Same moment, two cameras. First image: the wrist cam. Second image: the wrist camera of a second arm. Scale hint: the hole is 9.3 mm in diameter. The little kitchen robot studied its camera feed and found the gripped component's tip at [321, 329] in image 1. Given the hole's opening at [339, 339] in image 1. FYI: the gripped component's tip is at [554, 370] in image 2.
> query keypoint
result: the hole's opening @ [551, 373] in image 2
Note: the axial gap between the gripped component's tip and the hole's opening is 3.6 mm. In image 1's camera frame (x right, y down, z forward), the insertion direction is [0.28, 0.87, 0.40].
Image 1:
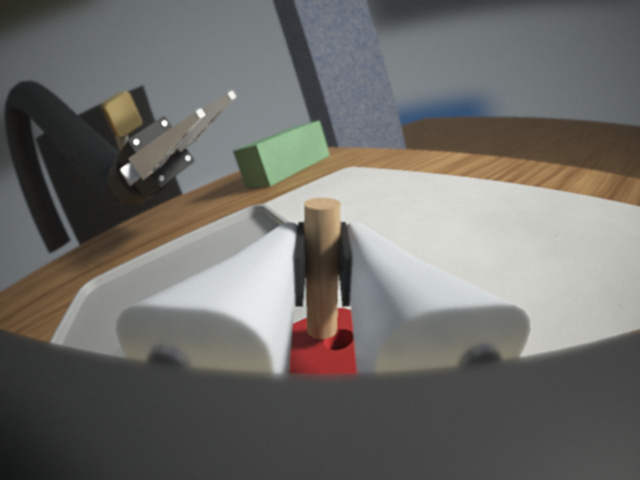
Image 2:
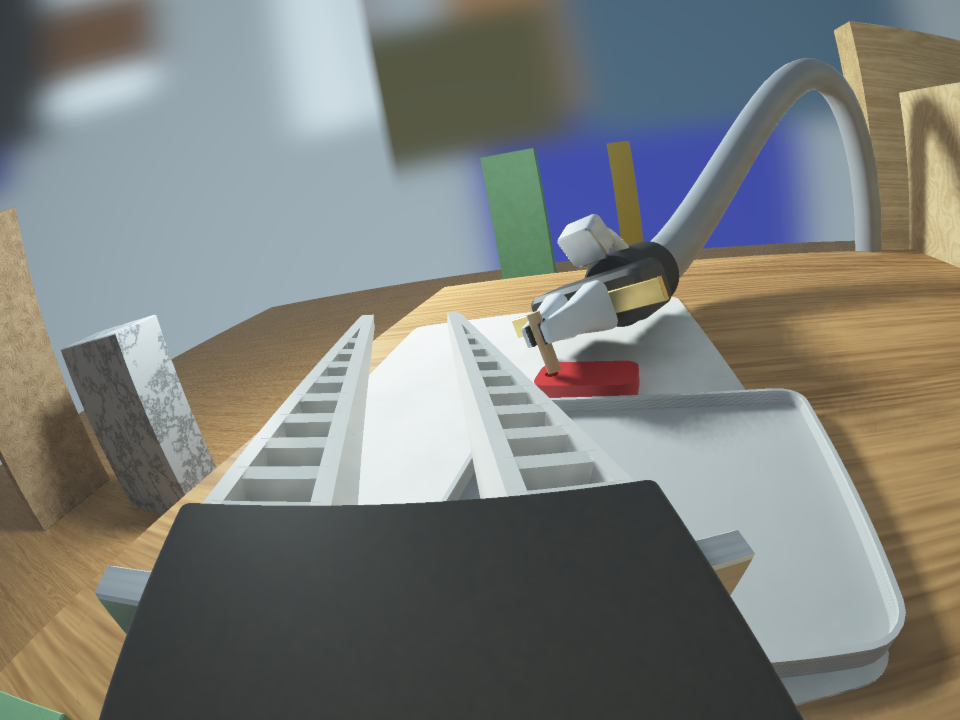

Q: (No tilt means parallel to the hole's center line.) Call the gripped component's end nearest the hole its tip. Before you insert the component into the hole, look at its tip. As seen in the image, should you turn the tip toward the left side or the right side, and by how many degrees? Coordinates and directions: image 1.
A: The right side, 15.6 degrees
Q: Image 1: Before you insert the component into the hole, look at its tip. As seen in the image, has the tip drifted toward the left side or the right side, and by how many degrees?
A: The left side, 15.6 degrees
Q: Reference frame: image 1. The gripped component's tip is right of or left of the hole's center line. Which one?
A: Left
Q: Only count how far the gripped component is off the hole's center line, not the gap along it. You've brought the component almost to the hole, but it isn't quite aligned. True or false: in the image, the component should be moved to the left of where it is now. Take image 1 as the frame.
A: False
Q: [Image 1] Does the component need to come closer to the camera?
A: Yes.
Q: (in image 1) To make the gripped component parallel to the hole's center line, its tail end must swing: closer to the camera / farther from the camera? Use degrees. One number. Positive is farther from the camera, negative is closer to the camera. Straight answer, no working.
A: 4.0
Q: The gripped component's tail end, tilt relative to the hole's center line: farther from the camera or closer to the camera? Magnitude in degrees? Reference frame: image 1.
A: Closer, 4.0 degrees
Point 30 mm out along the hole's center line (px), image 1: [309, 254]
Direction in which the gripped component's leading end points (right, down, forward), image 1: [0.00, 0.90, 0.43]
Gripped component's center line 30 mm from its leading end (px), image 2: [538, 327]
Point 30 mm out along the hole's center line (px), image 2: [545, 330]
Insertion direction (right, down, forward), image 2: [0.19, 0.92, 0.35]
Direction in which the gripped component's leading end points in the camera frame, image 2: [0.37, 0.92, 0.13]
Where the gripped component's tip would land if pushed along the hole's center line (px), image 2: [555, 376]
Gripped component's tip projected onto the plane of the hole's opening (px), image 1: [325, 337]
